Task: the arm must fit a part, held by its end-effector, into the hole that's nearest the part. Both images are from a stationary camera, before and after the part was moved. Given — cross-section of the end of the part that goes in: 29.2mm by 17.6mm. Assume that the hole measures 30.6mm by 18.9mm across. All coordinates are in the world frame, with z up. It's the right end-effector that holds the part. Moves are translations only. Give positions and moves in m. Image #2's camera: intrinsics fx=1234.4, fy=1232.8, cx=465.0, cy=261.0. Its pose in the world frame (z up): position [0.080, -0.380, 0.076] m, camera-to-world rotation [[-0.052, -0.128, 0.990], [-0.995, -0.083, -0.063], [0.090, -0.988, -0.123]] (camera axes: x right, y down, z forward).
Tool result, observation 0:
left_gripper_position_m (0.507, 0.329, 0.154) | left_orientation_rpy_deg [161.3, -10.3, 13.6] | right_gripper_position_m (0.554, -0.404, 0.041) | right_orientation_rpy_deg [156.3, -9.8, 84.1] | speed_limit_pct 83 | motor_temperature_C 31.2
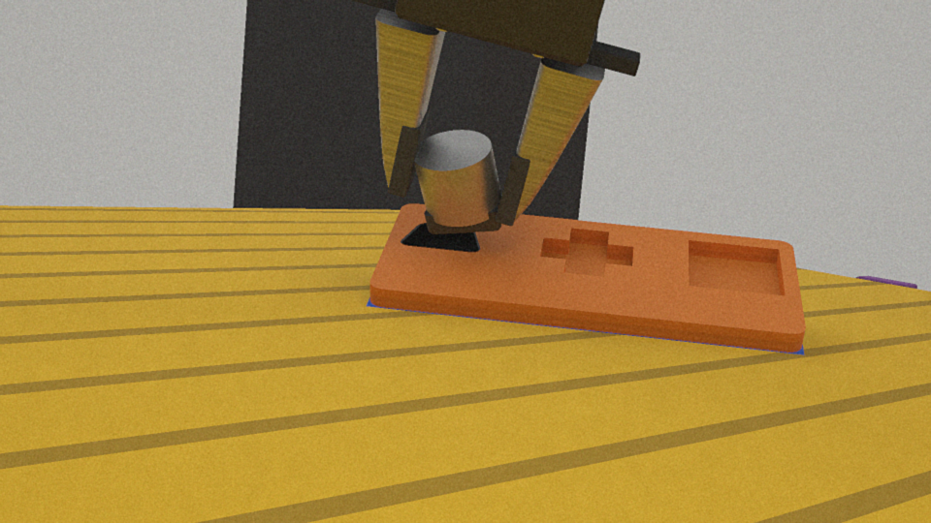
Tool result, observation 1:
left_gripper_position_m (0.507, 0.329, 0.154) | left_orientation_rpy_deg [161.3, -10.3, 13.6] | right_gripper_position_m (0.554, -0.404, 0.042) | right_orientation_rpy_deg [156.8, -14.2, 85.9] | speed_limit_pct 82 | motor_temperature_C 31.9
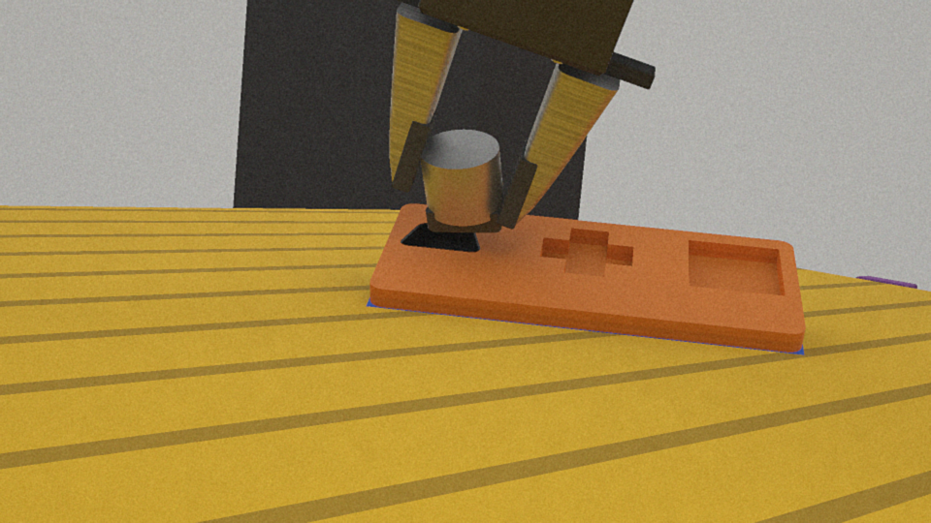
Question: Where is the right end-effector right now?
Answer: (0.554, -0.404, 0.042)
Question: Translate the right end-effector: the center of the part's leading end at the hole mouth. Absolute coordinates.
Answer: (0.558, -0.395, 0.034)
